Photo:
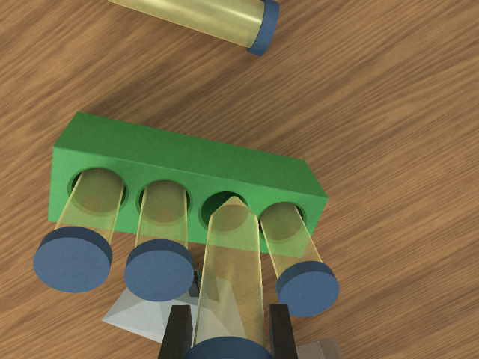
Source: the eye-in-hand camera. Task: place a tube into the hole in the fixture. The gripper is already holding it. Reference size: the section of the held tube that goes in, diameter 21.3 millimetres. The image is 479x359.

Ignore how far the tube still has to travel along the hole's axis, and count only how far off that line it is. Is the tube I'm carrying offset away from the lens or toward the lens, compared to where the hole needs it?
It's offset toward the lens.
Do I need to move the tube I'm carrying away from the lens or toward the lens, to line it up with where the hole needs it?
I need to move it away from the lens.
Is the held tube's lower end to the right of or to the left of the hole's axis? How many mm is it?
5.6 mm right
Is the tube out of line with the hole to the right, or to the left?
right
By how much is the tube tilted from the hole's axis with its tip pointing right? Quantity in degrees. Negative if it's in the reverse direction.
7.9
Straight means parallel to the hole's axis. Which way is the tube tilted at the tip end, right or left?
Right
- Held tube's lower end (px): (234, 201)
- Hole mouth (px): (225, 213)
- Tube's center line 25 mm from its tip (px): (233, 233)
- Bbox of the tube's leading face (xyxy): [228, 196, 240, 205]
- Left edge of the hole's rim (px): (201, 218)
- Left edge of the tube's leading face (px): (228, 201)
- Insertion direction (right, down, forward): [-0.13, -0.48, 0.87]
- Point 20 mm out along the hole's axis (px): (229, 238)
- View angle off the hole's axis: 34.6°
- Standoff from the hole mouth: 9.0 mm
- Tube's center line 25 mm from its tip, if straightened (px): (241, 233)
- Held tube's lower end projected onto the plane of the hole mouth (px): (232, 191)
